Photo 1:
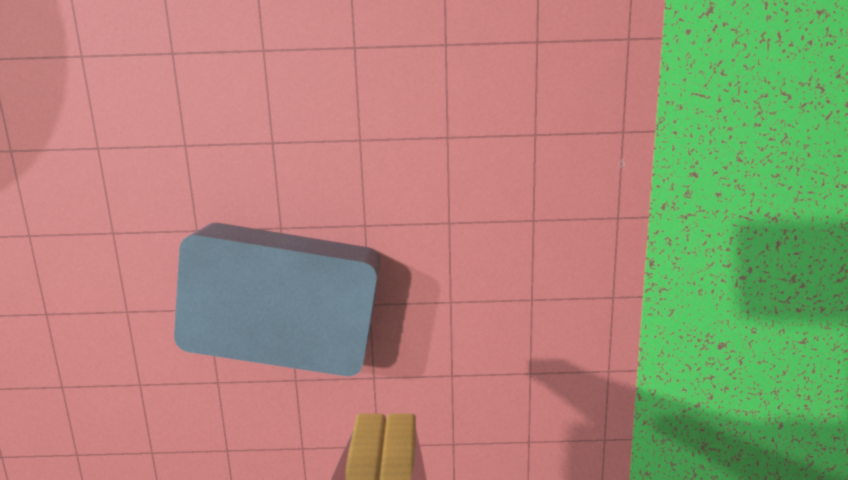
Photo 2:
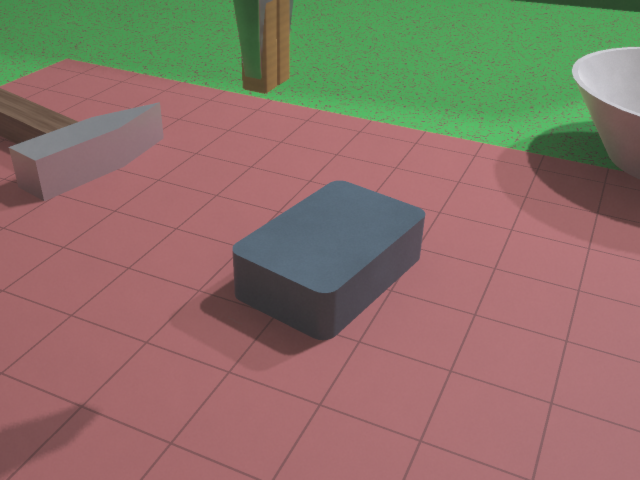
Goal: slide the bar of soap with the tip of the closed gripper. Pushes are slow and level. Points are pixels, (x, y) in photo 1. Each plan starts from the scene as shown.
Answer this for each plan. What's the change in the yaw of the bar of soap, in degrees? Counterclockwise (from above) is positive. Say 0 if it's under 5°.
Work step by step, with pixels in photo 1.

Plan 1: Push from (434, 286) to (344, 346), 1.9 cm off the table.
Center of mass: (280, 298)
Looking along the push, its line passes 3.3 cm left of the center of mass.
Pushing on the left turns it clockwise.
Answer: -19

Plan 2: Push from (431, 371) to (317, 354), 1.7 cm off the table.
Center of mass: (280, 298)
Looking along the push, its line passes 2.1 cm left of the center of mass.
Pushing on the left turns it clockwise.
Answer: -17

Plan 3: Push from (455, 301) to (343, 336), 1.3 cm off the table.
Center of mass: (280, 298)
Looking along the push, its line passes 2.5 cm left of the center of mass.
Pushing on the left turns it clockwise.
Answer: -13

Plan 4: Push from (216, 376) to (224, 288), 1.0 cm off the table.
Center of mass: (280, 298)
Looking along the push, its line passes 2.6 cm left of the center of mass.
Pushing on the left turns it clockwise.
Answer: -28

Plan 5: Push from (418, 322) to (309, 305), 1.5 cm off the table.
Center of mass: (280, 298)
The line of the push goes through the center of mass.
That leaves almost no lever to turn it.
Answer: 0

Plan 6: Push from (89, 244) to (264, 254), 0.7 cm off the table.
Center of mass: (280, 298)
Looking along the push, its line passes 1.8 cm left of the center of mass.
Pushing on the left turns it clockwise.
Answer: -21

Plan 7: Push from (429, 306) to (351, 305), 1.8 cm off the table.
Center of mass: (280, 298)
Looking along the push, its line passes 0.1 cm left of the center of mass.
That leaves almost no lever to turn it.
Answer: 0
